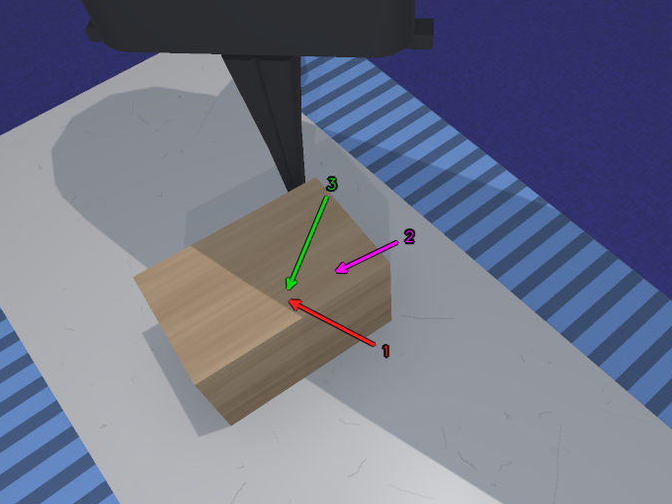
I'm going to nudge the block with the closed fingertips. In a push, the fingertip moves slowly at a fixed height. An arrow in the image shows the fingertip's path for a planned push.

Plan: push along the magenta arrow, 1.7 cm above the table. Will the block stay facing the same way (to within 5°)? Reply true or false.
true
